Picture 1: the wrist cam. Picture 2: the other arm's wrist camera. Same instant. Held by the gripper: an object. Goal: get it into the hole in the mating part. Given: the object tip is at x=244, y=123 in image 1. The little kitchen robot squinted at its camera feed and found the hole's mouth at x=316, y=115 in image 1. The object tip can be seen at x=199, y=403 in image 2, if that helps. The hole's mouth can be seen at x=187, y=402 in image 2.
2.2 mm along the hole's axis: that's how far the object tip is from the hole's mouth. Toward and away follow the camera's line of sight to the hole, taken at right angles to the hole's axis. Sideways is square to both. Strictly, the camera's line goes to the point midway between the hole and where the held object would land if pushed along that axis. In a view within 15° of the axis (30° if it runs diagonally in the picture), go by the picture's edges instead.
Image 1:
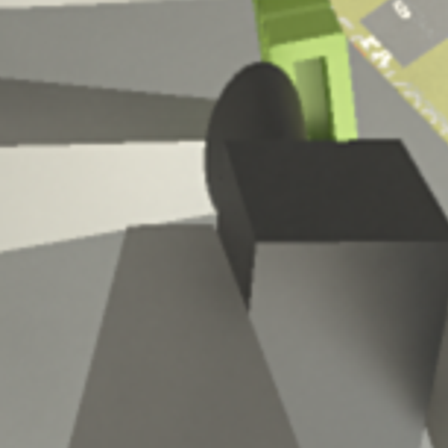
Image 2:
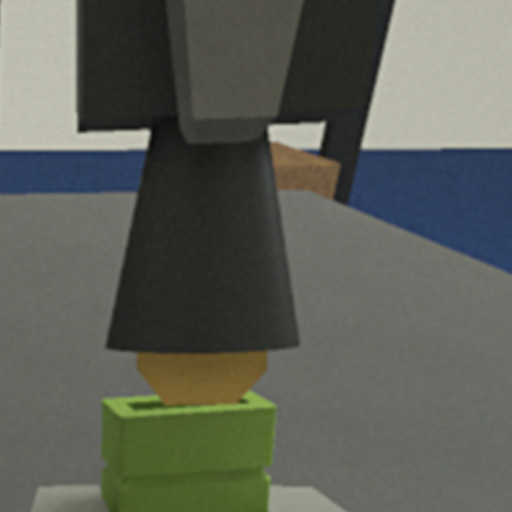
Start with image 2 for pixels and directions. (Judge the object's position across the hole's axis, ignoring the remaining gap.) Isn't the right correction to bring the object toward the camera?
No
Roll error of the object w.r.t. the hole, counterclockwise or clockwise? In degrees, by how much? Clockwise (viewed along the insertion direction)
Clockwise, 13 deg
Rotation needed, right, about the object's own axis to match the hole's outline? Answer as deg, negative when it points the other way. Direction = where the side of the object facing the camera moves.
13
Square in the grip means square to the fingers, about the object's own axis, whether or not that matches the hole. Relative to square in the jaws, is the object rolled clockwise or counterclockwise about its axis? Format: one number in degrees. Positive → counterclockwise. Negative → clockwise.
0
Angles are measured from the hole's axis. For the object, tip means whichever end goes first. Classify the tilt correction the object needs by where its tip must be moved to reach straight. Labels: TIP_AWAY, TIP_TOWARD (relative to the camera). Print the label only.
TIP_AWAY
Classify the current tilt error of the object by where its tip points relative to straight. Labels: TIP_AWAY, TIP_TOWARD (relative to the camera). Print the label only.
TIP_TOWARD
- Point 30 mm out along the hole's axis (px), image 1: x=365, y=264
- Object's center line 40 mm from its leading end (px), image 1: x=322, y=339
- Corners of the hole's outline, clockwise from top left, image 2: x=124, y=402, x=238, y=395, x=251, y=403, x=134, y=410
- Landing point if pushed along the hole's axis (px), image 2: x=198, y=423
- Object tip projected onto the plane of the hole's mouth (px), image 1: x=242, y=114
